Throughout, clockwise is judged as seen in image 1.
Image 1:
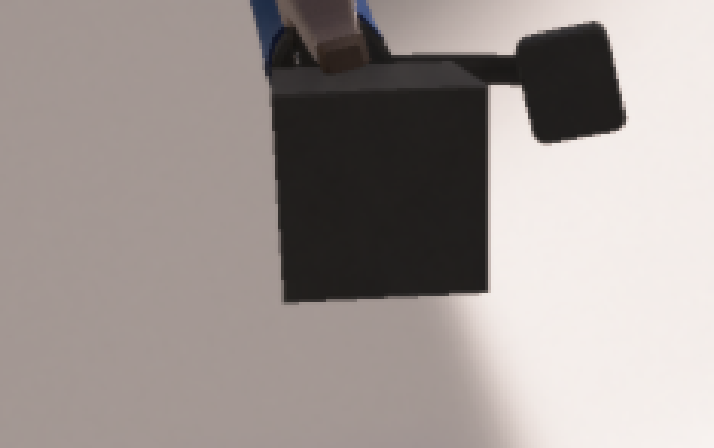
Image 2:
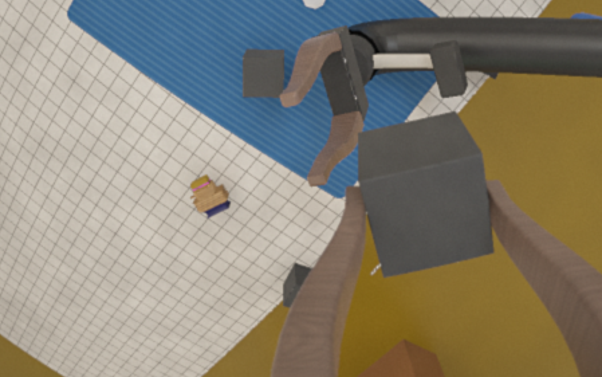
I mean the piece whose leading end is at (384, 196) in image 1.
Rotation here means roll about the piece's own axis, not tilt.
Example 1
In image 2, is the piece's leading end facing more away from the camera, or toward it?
away
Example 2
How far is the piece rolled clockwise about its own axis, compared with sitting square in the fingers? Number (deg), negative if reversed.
12
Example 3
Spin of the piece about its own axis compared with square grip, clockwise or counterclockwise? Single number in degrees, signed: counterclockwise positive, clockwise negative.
-12
